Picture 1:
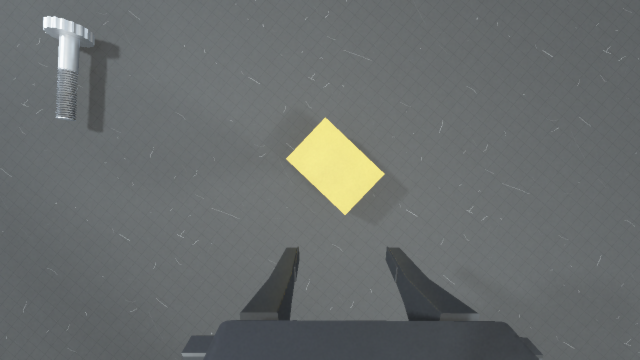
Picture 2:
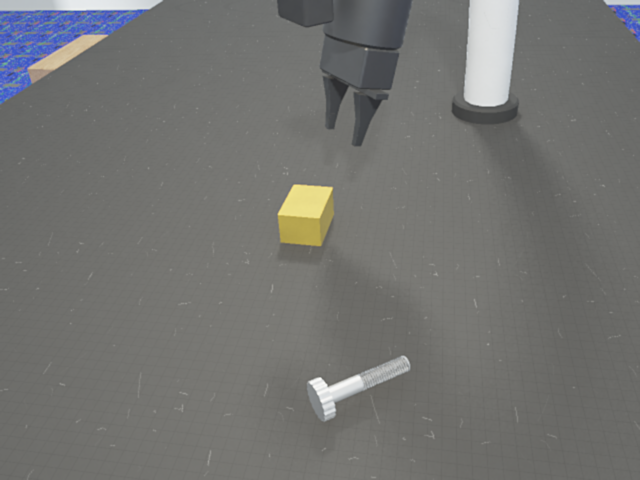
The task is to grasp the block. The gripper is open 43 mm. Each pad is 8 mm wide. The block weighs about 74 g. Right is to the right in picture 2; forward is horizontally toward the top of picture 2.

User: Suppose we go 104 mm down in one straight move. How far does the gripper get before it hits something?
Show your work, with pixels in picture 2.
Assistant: Path of the gripper's tip: [342, 137] to [345, 225]
Height above the table: 90 mm to -15 mm
After 89 mm, a finger hits the table at [359, 222].
Answer: About 89 mm
